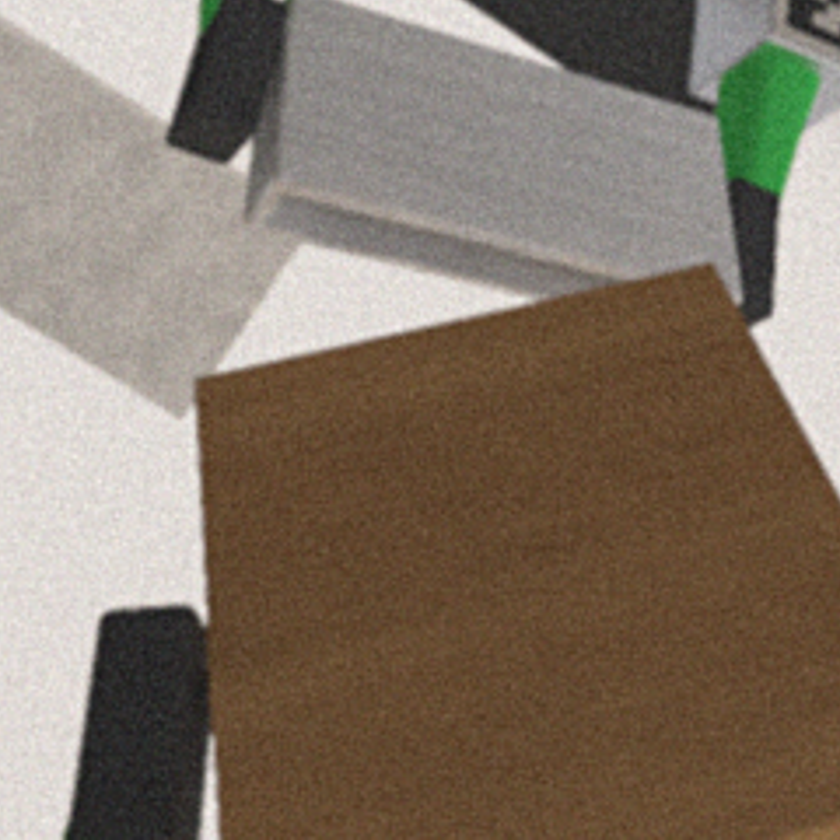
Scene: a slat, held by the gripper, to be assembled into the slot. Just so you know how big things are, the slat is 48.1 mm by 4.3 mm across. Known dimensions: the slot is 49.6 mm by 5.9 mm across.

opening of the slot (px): (504, 267)
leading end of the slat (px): (463, 335)
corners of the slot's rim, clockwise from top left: (284, 192), (724, 305), (695, 332), (262, 225)
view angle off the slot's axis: 56°
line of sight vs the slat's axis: 39°
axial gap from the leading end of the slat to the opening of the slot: 14 mm
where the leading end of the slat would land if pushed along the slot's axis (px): (463, 212)

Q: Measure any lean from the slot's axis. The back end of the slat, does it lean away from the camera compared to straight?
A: No

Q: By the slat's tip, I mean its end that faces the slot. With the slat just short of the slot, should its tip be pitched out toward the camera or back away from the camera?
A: Out toward the camera

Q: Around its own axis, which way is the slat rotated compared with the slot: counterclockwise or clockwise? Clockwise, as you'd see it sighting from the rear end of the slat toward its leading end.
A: counterclockwise

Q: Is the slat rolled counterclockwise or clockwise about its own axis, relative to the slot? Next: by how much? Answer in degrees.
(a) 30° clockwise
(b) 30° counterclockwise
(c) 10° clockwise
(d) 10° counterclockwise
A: b

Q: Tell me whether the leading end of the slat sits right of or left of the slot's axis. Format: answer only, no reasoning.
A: left

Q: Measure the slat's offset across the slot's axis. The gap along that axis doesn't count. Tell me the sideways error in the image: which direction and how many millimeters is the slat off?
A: Left, 4 mm

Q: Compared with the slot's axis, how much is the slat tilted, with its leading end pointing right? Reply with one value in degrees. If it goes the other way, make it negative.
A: -10

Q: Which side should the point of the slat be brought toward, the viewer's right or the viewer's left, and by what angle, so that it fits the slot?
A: The viewer's right, 10°

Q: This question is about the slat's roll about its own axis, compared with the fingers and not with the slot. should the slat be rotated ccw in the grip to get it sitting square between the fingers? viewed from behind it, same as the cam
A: no

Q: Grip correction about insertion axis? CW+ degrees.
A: +2°

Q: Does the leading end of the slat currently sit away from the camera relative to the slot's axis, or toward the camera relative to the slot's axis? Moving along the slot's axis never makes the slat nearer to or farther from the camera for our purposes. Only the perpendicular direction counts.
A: toward

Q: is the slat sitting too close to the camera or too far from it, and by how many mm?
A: too close to the camera, 10 mm
